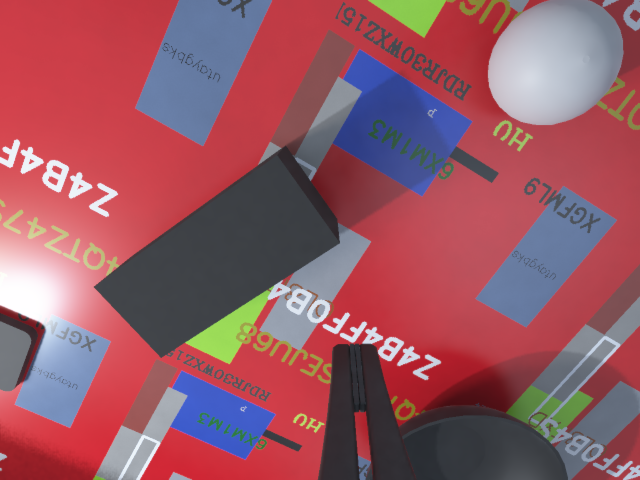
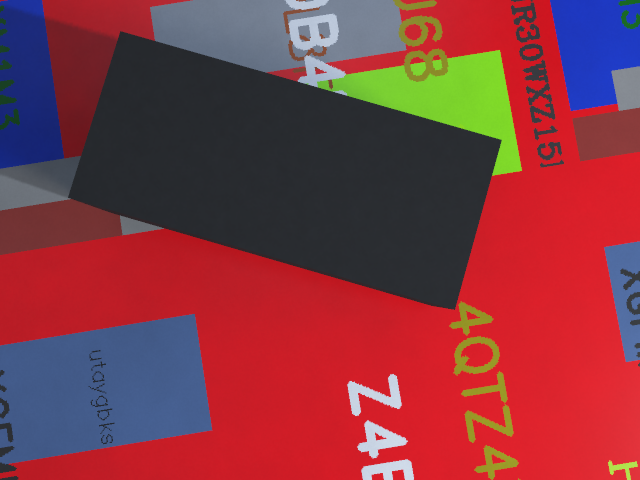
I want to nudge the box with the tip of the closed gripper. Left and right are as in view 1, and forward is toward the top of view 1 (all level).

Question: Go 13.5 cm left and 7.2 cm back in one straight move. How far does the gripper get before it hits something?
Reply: All the way
